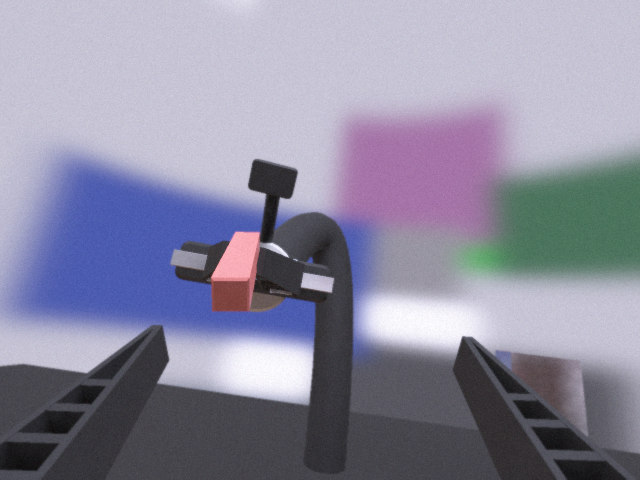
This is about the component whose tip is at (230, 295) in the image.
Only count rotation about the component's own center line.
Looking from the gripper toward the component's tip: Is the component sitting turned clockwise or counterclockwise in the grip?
Clockwise
